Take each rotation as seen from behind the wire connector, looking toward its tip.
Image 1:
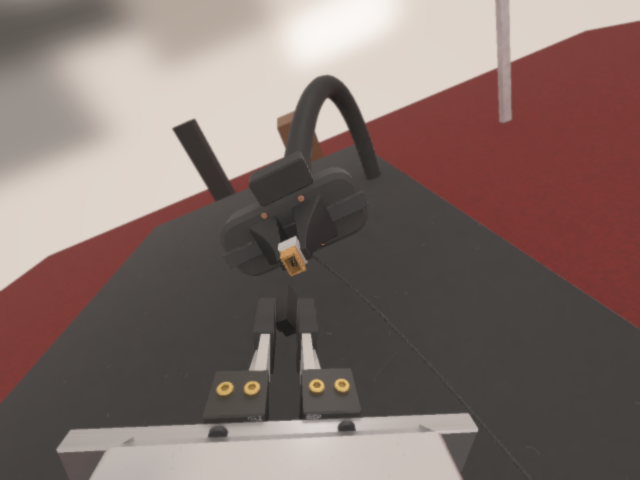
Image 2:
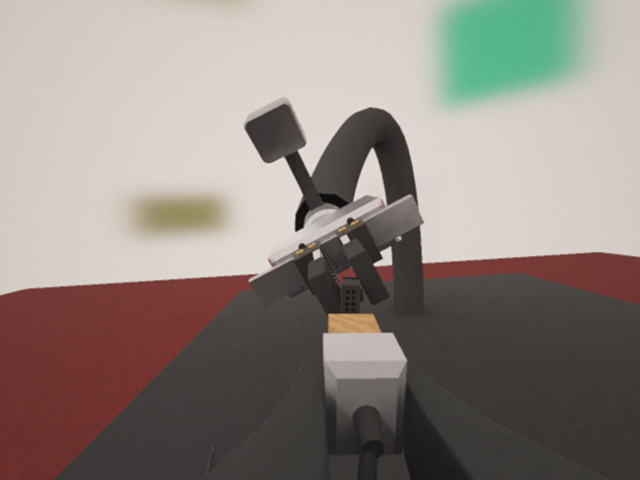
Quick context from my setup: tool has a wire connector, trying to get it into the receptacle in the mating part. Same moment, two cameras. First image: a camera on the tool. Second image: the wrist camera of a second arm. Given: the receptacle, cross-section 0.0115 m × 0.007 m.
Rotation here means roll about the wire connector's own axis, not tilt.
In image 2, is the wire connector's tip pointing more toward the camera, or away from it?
toward
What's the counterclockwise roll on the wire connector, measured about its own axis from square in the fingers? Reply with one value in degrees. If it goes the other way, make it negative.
29.7
